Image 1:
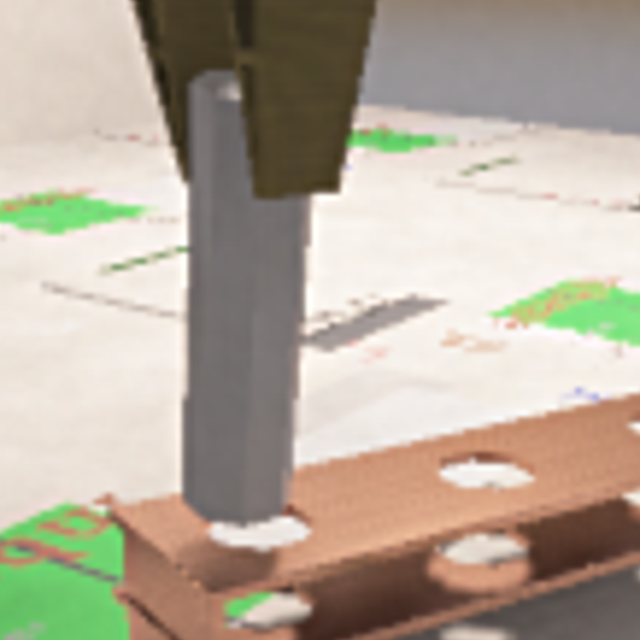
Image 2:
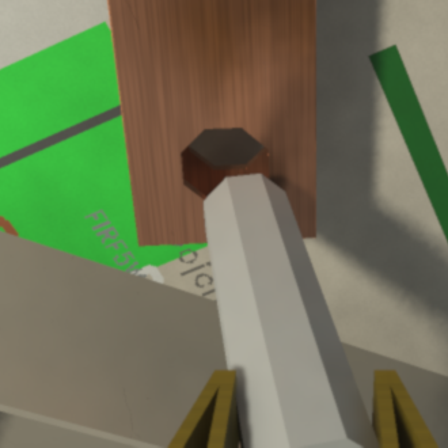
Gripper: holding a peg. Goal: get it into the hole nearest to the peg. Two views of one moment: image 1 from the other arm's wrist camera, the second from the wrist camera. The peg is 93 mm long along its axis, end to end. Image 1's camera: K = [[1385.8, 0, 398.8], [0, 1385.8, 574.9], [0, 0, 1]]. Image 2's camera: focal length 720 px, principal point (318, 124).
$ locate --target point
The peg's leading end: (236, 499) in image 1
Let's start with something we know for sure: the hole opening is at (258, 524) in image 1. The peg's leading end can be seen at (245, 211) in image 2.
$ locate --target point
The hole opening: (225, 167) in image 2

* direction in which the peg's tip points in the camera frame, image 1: [-0.11, 0.83, 0.54]
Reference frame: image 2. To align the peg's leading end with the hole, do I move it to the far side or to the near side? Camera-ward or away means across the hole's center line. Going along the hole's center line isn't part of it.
near side
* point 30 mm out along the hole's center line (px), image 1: (256, 405)
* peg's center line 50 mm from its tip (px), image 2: (275, 326)
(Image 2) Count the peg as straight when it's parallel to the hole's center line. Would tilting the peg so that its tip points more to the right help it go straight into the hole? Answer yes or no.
yes
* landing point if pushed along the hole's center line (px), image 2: (245, 192)
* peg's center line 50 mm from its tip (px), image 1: (246, 295)
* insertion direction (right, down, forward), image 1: [-0.03, 0.90, 0.44]
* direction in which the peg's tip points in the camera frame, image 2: [-0.23, -0.42, 0.88]
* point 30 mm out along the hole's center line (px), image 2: (221, 223)
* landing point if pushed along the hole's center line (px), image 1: (237, 540)
